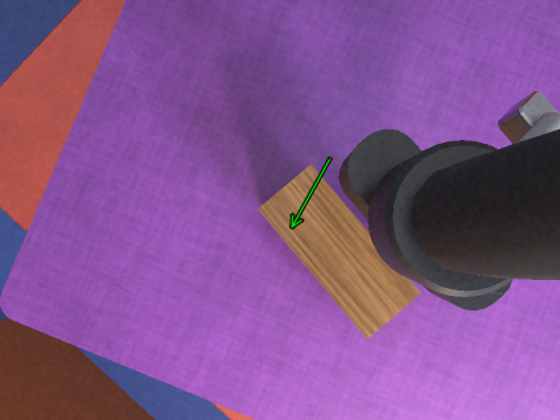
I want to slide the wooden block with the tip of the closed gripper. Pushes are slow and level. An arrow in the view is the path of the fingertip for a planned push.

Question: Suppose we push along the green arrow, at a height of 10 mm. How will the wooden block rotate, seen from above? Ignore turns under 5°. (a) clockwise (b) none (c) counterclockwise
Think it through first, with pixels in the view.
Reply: The push goes from (330, 158) to (292, 226).
In the view, it goes mostly down.
The center of mass is at (335, 249).
The push's line passes left of the center of mass.
Pushing down, left of the center of mass, turns it counterclockwise.
Answer: c
